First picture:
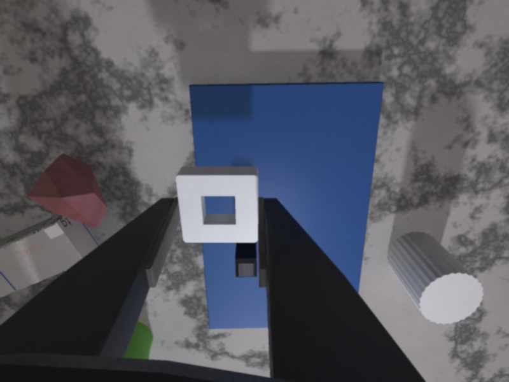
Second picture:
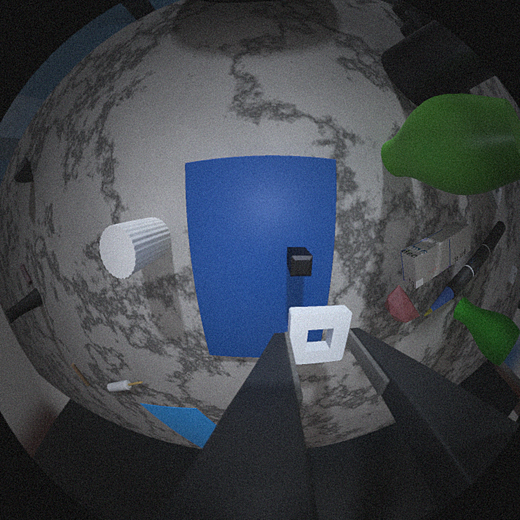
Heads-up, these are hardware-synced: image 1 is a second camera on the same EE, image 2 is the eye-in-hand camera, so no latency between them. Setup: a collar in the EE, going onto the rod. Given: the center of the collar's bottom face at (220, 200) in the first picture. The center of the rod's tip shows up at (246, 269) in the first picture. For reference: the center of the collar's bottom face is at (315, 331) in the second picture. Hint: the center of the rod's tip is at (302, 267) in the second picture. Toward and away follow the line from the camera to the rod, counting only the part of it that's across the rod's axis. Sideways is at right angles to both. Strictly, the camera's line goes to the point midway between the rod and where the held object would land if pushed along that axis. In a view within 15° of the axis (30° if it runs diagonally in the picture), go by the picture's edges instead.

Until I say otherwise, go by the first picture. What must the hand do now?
Swing the collar's back end 7 degrees toward the viewer, pivoting on its leading end. Shift the collar 11 mm to the right and 27 mm away from the viewer. Then guide it straight on.
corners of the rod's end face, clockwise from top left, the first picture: (238, 263), (253, 263), (253, 276), (238, 276)
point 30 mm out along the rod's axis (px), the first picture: (245, 332)
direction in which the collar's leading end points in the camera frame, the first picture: [0.00, -0.47, 0.88]
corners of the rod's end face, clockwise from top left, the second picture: (295, 260), (310, 260), (309, 274), (294, 274)
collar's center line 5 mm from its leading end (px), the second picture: (318, 338)
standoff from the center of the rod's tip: 2 mm
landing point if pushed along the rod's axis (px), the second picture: (314, 329)
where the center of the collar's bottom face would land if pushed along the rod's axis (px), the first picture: (221, 198)

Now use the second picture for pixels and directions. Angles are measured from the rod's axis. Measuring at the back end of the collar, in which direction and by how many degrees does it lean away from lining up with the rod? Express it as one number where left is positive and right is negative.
-4°

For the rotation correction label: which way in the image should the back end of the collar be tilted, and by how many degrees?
Left, 4°

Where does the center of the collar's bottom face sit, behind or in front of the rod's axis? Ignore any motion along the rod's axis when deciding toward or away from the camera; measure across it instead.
behind

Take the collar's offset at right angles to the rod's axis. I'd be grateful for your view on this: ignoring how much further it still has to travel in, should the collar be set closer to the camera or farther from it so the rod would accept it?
closer

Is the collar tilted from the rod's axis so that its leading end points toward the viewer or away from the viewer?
away

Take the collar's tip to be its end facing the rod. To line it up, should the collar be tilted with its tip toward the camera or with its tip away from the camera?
Tilt it 6° with its tip toward the camera.
